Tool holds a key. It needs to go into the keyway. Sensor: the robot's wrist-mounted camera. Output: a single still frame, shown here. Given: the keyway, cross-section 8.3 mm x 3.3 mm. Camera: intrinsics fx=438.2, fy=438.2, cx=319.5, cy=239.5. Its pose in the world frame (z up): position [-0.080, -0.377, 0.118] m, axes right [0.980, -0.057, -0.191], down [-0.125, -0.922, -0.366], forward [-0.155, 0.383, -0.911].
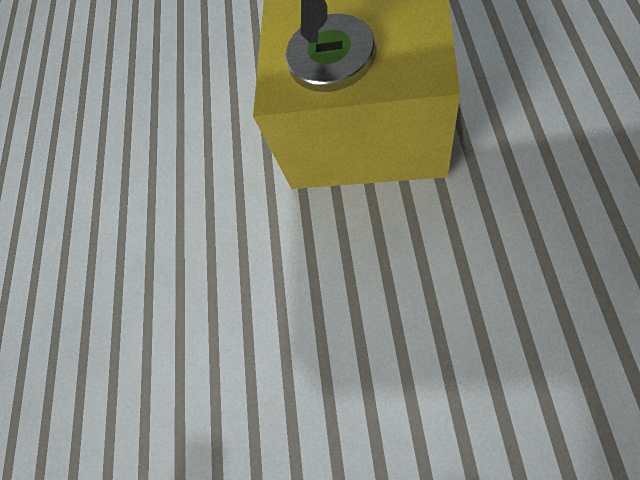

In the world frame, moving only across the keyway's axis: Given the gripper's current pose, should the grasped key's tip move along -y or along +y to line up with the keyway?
+y
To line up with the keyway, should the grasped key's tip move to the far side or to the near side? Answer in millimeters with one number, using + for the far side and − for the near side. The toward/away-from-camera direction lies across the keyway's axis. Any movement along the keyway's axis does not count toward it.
2
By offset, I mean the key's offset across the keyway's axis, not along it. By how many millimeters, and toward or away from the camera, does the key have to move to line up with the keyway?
2 mm away from the camera.
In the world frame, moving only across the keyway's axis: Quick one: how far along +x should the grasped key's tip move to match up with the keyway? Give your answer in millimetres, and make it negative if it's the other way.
4
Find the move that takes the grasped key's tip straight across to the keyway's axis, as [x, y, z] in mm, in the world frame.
[3.7, 2.2, 0.0]
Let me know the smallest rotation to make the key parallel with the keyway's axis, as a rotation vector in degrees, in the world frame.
[-4, -14, 0]
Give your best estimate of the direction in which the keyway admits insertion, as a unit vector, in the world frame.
[0.00, 0.00, -1.00]
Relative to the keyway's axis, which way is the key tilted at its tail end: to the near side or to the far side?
Near side
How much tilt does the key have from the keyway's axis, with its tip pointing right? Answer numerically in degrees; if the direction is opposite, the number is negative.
-13.1
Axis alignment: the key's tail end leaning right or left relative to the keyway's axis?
Right
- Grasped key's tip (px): (313, 39)
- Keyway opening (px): (328, 46)
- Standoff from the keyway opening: 6 mm
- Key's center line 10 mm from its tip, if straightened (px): (306, 10)
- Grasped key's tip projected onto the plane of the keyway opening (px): (317, 54)
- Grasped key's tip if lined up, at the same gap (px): (325, 31)
